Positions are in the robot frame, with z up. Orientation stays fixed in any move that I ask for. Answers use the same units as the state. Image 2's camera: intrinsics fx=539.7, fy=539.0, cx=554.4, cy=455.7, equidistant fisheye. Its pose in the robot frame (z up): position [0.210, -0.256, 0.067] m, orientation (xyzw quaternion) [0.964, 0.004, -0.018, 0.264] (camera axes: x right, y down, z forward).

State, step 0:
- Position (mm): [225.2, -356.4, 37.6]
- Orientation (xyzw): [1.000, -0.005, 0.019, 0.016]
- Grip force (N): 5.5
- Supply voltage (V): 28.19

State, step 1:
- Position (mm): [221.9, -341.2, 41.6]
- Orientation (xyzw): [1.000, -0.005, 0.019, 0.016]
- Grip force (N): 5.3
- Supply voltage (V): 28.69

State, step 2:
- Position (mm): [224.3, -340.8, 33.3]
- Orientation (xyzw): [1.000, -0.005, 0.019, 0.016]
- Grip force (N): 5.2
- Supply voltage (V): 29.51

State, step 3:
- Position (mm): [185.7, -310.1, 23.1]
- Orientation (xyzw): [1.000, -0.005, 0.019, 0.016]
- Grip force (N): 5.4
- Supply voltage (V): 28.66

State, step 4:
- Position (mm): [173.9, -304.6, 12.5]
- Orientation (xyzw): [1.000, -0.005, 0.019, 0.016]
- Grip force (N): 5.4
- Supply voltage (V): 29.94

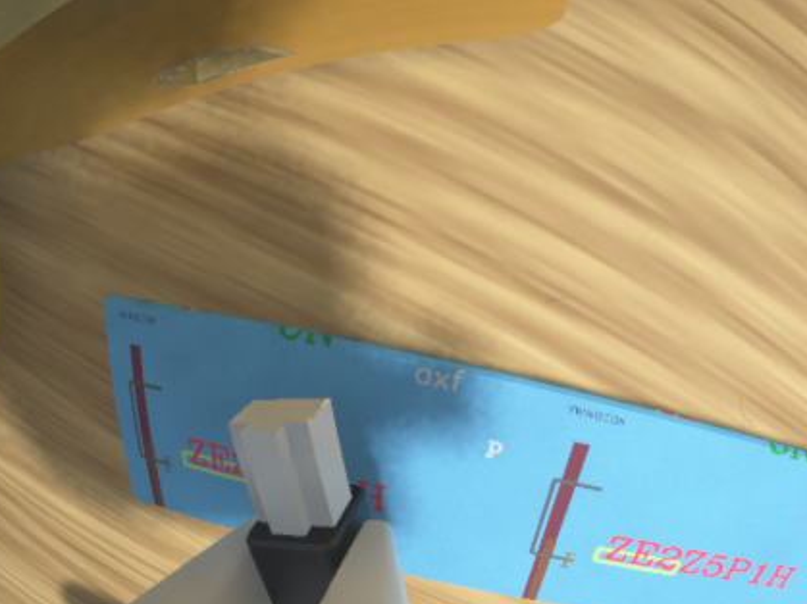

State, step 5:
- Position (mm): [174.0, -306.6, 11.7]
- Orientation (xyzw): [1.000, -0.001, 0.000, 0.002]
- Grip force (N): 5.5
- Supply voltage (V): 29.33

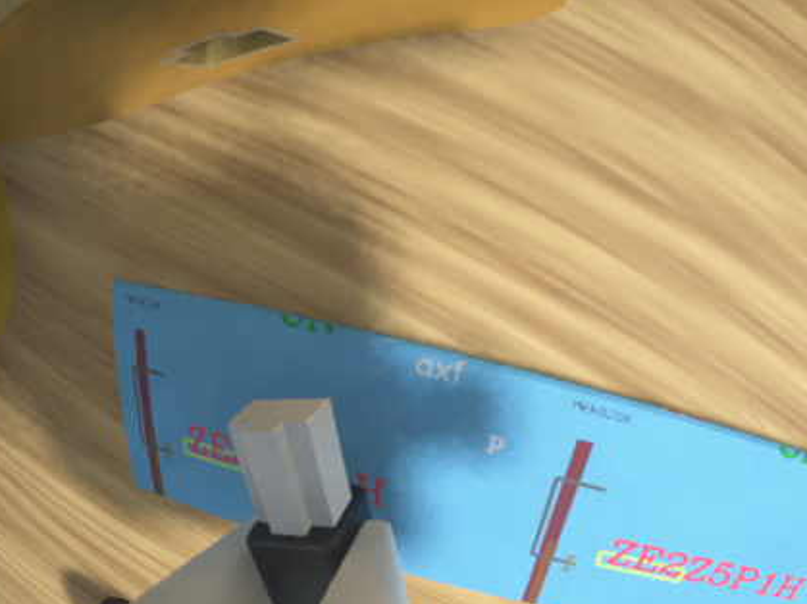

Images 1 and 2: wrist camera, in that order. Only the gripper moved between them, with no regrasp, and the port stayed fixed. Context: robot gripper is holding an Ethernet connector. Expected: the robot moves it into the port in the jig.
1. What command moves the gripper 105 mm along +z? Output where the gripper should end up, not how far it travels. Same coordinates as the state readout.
[174.0, -306.6, 116.7]
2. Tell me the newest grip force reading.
5.5 N
